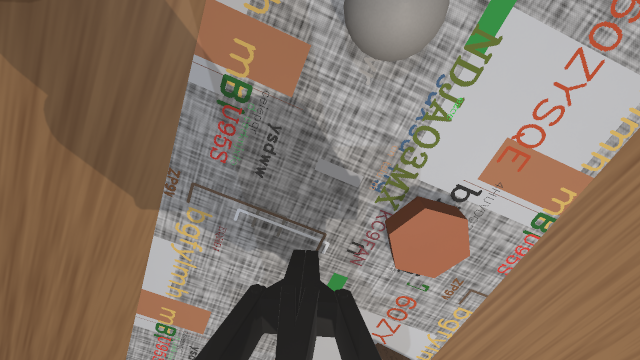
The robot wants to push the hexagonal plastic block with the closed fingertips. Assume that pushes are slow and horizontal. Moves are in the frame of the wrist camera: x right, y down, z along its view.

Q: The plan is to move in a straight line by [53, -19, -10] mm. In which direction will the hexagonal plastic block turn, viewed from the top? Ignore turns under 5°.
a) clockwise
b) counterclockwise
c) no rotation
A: a

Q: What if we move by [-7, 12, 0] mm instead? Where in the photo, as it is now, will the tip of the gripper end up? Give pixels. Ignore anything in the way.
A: [293, 285]
